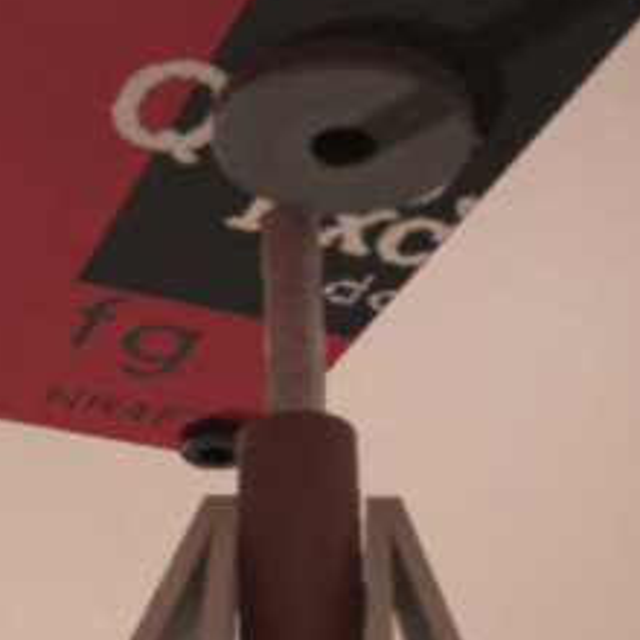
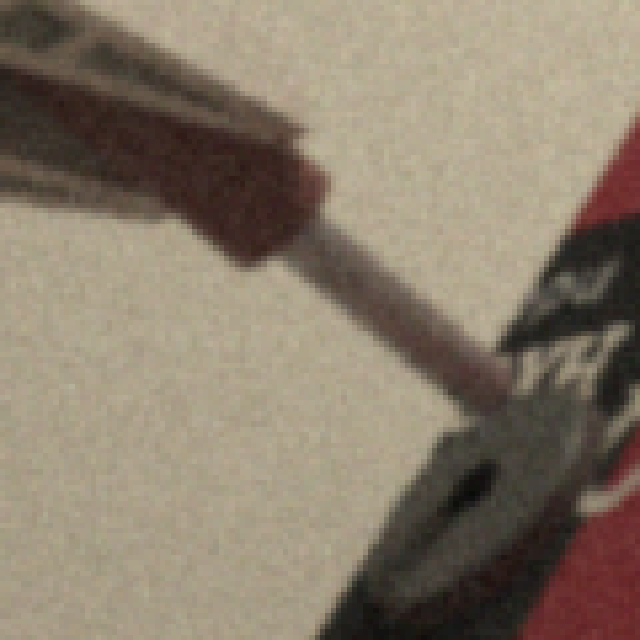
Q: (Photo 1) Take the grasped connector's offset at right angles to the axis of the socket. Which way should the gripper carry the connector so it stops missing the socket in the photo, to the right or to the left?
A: It should carry it to the right.
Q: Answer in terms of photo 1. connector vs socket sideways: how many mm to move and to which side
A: 3.7 mm, right
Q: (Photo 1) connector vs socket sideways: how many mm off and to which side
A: 3.7 mm, left
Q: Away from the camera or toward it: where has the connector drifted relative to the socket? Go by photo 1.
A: Away from it
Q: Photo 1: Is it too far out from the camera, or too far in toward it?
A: Too far out from the camera, 4.1 mm.
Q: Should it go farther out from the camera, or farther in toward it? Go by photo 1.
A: Farther in toward the camera, 4.1 mm.
